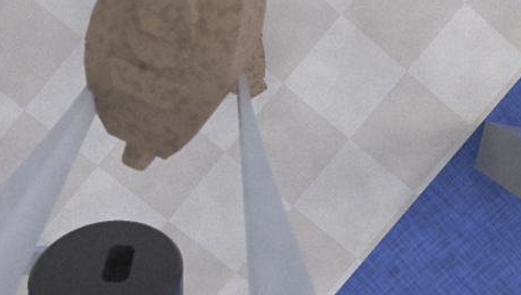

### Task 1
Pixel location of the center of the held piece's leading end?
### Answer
[141, 156]
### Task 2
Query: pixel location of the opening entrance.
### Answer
[118, 262]
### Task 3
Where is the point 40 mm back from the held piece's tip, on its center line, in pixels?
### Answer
[188, 14]
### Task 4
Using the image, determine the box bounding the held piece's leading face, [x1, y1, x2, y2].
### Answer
[122, 143, 158, 170]
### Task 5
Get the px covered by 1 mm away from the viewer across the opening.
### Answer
2.6
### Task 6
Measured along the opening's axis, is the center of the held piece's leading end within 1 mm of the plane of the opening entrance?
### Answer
No
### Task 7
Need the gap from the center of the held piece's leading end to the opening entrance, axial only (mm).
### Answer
29 mm
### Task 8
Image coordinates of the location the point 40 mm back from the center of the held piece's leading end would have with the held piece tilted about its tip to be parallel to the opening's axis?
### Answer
[136, 5]
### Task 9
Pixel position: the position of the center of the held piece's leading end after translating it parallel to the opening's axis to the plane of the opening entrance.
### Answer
[143, 252]
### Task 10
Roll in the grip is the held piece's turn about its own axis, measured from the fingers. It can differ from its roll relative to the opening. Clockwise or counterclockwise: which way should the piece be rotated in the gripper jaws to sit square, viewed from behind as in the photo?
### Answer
Counterclockwise
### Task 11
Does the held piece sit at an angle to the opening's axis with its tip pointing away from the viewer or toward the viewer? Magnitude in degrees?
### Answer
Away, 4°
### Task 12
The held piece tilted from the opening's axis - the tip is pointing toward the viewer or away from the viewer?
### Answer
Away
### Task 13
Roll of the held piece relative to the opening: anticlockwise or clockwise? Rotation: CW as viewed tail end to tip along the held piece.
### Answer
Clockwise
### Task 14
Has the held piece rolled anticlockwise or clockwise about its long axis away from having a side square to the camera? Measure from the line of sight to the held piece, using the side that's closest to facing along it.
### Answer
Clockwise
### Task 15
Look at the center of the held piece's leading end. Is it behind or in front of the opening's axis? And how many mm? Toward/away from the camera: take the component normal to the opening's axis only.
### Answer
Behind, 3 mm
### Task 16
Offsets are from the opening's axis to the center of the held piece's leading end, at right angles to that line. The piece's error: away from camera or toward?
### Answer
Away from the camera.
